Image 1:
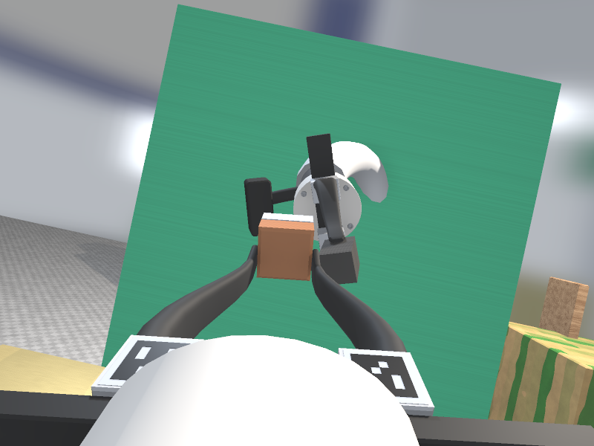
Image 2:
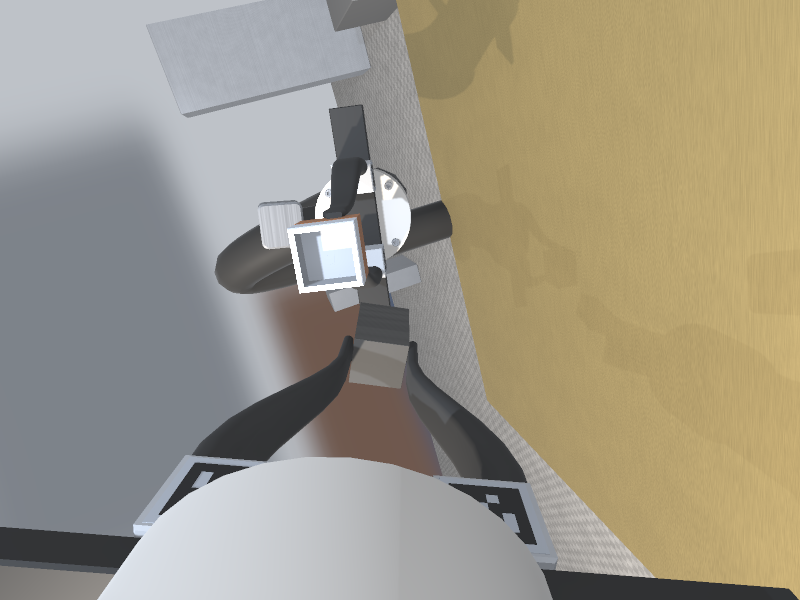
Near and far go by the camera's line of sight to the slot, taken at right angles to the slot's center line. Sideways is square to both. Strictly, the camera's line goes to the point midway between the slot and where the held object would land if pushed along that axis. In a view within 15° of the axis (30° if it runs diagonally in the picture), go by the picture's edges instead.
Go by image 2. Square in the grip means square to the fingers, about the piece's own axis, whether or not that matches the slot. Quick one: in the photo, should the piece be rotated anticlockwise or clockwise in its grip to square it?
It should be rotated anticlockwise in its grip.
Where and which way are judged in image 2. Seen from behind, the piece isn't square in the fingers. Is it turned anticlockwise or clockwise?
clockwise
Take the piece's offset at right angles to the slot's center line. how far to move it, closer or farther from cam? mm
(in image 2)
closer, 15.5 mm
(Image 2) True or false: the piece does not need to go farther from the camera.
True
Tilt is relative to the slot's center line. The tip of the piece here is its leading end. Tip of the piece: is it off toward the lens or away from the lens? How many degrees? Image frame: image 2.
Toward the lens, 11°
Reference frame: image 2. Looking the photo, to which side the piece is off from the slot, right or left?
Right
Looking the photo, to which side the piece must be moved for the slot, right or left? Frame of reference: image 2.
Left
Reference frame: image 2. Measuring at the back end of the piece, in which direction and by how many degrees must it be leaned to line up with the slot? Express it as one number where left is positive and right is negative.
+5°
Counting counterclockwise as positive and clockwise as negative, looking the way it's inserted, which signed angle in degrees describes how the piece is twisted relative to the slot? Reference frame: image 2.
-16°
